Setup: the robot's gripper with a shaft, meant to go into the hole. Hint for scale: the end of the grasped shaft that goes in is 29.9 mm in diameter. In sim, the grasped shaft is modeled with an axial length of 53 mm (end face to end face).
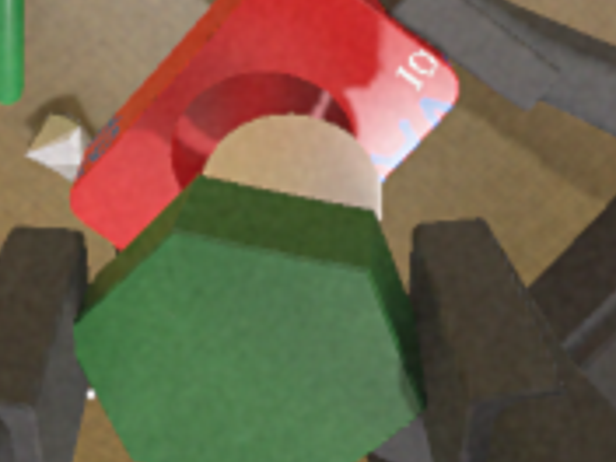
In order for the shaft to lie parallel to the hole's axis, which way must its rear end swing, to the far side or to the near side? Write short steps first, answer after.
If it were straight, the shaft would be seen about 29° from end-on
It's seen about 28° from end-on
Its rear end leans 29 - 28 = 1° to the near side, so its tip points to the far side
=> far side
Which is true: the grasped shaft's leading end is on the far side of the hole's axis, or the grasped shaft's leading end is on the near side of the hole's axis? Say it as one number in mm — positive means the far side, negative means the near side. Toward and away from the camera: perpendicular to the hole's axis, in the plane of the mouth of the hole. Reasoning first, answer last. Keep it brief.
Tip at (292, 189), hole at (263, 155)
Gap along the axis ≈ 6.9 mm
Pushed straight in, it lands at (290, 171)
Its miss has a component of 18.1 px to the far side
Scale that way ≈ 4.99 px/mm
Offset = 18.1 / 4.99 = 3.6 mm
=> 3.6
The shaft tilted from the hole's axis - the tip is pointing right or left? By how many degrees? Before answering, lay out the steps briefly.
Tip at (292, 189)
50 mm back along its center line: (245, 364)
If it were straight, that would be at (312, 373)
The difference has a component of 66.4 px left
At about 8.26 px/mm, that's 66.4 / 8.26 = 8.0 mm
Its rear end leans asin(8.0 / 50) = 9° that way, so its tip points right
=> right, 9 degrees
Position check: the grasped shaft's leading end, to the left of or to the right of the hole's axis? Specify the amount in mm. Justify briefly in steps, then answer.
Tip at (292, 189), hole at (263, 155)
Gap along the axis ≈ 6.9 mm
Pushed straight in, it lands at (290, 171)
Its miss has a component of 25.8 px right
Scale that way ≈ 5.79 px/mm
Offset = 25.8 / 5.79 = 4.5 mm
=> right, 4.5 mm
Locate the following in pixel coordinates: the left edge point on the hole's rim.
(171, 161)
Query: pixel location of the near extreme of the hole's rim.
(256, 71)
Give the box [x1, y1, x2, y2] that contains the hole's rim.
[170, 71, 356, 232]
